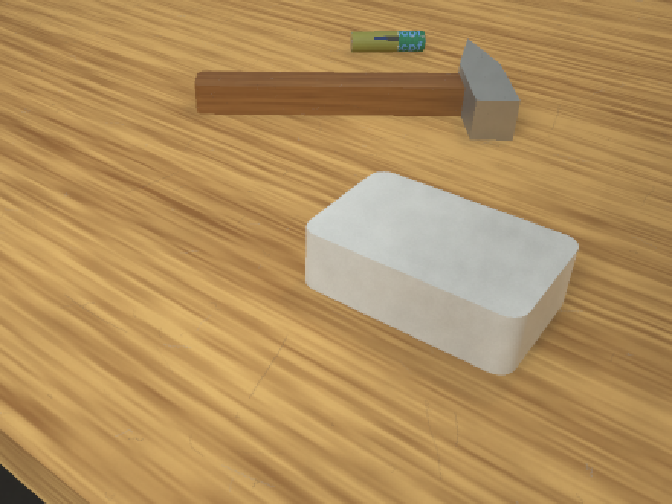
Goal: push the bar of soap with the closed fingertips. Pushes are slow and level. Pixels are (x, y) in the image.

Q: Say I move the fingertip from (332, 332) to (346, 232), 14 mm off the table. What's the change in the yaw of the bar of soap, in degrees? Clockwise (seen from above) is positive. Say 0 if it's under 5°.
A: 30
